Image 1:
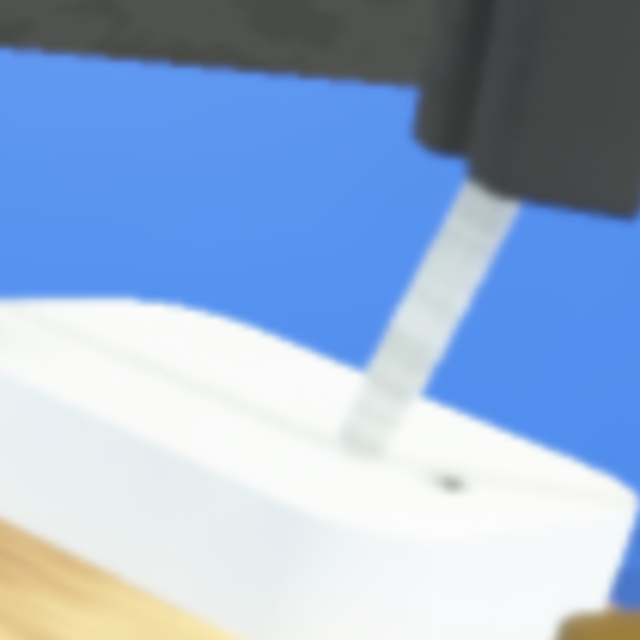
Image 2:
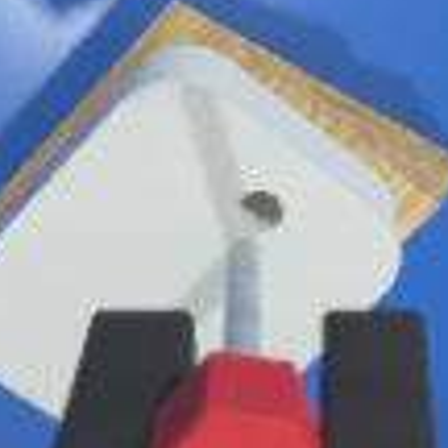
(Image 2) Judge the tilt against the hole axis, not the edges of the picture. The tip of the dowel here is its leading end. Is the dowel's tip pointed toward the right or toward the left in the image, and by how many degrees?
Toward the left, 2°

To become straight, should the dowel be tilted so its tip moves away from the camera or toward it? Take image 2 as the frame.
It should be tilted so its tip moves toward the camera.

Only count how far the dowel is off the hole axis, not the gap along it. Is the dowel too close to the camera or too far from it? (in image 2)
Too far

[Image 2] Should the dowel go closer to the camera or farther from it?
Closer

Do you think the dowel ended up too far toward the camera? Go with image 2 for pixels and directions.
No

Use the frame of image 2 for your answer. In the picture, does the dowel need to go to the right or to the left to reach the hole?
It needs to go to the right.

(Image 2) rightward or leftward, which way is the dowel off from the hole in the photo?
leftward

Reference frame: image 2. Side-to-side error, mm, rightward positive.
-1.4 mm
